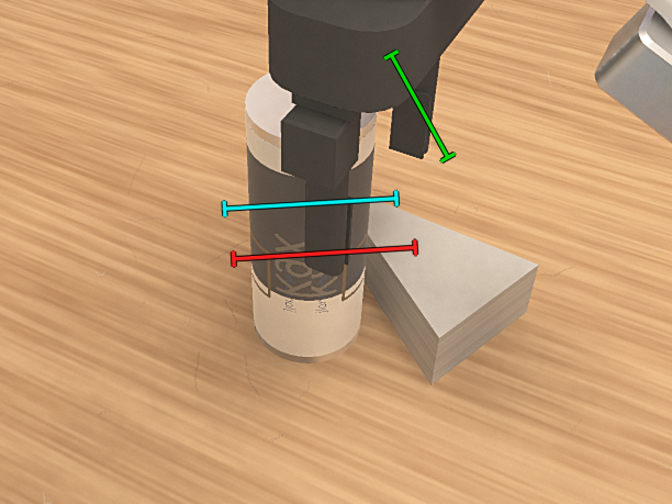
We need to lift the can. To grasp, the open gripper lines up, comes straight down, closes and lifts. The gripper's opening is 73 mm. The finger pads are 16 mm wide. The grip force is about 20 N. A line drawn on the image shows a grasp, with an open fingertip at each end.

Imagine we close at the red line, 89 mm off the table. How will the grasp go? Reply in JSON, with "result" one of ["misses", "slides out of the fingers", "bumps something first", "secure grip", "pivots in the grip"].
{"result": "misses"}
